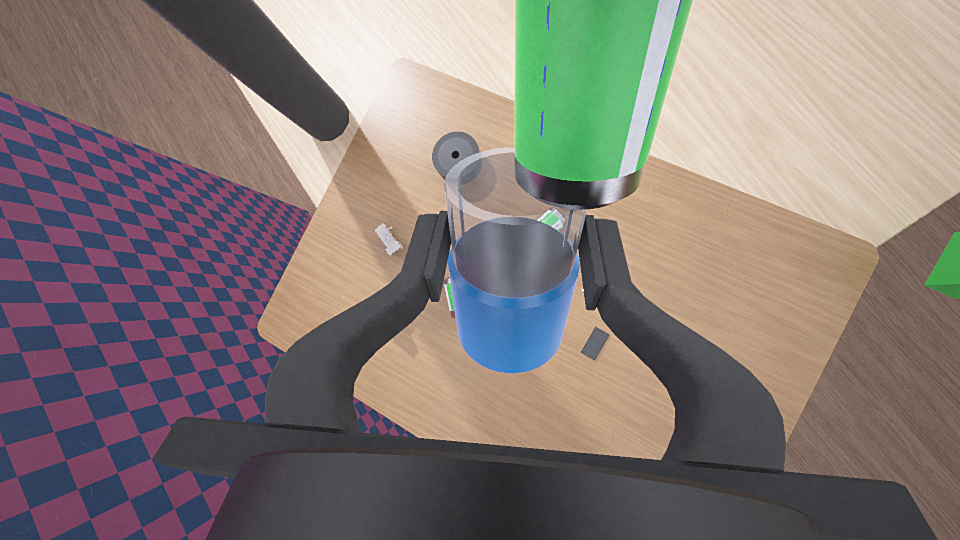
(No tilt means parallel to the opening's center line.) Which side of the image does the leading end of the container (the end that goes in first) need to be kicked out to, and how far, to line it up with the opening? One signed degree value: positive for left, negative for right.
2°

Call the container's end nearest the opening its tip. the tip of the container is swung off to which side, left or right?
right

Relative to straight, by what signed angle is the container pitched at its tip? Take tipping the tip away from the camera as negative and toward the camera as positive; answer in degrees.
+2°

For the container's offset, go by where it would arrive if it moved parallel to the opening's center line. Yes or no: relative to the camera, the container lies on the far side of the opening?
No

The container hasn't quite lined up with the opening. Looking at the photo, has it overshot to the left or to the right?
It has overshot to the right.

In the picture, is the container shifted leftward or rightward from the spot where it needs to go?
It's shifted rightward.

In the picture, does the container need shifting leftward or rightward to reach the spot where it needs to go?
It needs shifting leftward.
